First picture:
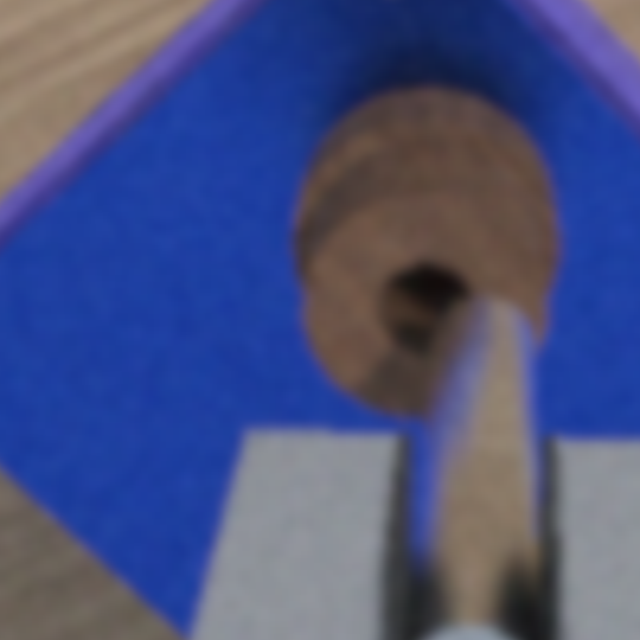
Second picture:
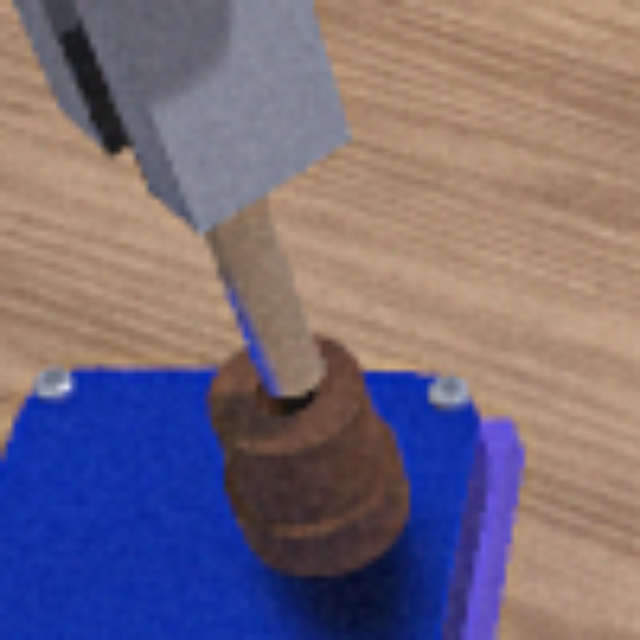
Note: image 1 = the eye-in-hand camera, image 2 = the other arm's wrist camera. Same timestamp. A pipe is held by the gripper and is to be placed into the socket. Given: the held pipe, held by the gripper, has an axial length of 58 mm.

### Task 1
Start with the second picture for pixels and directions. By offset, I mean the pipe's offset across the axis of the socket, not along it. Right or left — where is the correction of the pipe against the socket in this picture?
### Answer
Left

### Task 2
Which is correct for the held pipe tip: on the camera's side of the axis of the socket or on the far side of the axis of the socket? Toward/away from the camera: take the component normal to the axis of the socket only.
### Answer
Camera's side

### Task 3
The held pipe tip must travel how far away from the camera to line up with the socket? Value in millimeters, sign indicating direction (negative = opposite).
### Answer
+4.9

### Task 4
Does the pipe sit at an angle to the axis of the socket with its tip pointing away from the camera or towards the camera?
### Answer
Towards

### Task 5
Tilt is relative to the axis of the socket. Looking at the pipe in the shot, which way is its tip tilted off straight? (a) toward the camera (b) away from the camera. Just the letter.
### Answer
a
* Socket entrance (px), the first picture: (425, 311)
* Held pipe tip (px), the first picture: (483, 343)
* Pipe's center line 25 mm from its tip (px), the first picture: (478, 465)
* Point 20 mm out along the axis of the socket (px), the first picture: (424, 398)
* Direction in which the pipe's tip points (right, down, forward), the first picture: [0.03, -0.30, 0.95]
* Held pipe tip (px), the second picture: (292, 373)
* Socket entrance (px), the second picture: (284, 390)
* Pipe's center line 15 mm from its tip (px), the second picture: (264, 296)
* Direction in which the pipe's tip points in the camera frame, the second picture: [0.12, 0.54, 0.83]
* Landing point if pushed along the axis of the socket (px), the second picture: (305, 410)
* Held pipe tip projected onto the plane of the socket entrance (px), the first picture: (481, 311)

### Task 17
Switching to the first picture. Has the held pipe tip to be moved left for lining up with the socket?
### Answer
Yes

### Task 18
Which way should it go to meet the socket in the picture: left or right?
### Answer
Left

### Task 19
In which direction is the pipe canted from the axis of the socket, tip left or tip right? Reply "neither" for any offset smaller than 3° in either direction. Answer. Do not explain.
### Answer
neither

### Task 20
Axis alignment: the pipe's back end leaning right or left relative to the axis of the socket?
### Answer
Left
